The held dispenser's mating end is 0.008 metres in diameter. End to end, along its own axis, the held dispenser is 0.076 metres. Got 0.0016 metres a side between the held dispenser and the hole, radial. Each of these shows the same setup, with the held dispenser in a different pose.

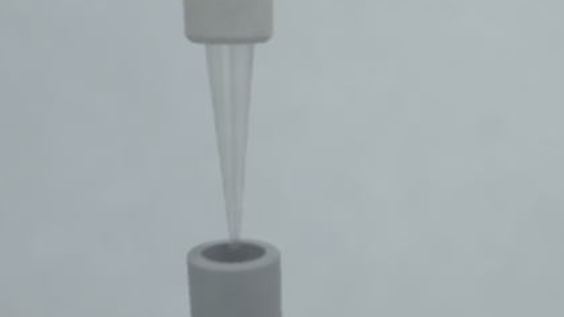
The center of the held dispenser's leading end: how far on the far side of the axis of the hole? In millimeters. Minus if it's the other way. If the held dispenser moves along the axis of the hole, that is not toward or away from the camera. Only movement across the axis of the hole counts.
1.8
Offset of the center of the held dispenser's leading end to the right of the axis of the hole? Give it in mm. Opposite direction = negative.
0.3

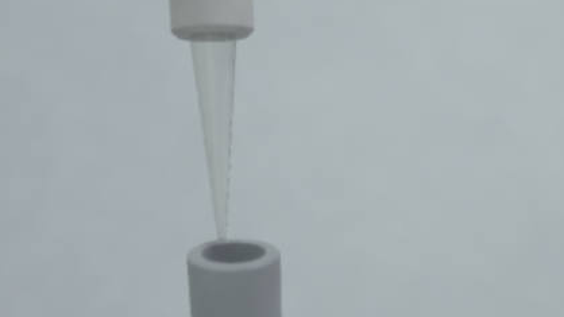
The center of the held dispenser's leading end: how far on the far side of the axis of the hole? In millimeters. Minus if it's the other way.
4.8
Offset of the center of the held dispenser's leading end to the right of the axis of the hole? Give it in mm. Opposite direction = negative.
-1.9

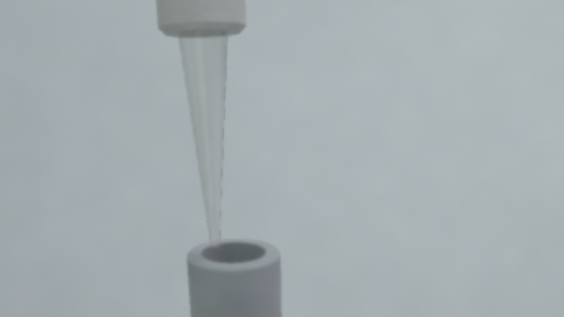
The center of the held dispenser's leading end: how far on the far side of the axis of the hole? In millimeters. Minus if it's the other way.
-2.4
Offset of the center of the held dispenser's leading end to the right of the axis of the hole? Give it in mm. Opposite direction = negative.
-3.1

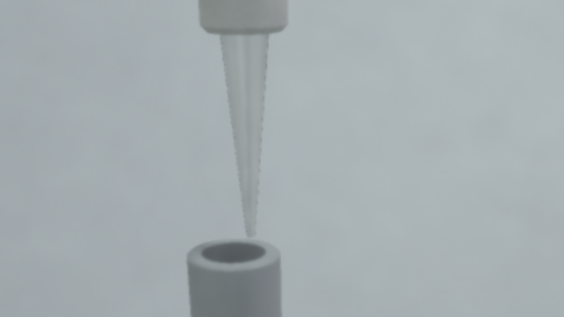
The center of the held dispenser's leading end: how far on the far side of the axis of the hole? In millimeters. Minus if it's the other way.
3.8
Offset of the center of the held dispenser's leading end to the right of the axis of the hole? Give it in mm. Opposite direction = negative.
3.1

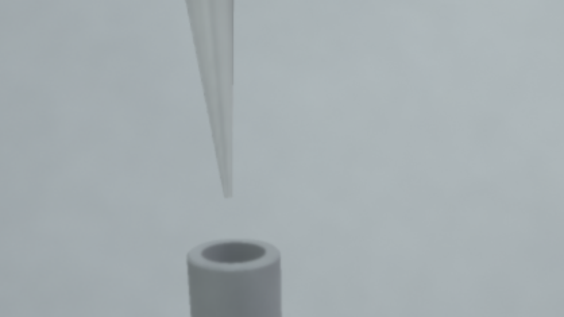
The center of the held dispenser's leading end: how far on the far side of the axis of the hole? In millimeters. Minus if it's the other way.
9.0
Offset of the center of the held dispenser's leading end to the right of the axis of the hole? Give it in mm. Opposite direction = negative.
-0.5

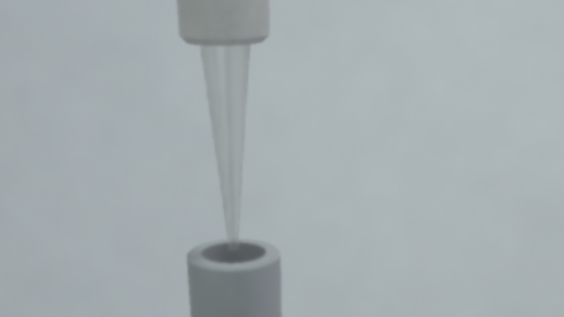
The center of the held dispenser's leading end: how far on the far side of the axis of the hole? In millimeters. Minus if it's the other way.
0.0
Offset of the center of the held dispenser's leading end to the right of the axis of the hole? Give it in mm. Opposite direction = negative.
0.0
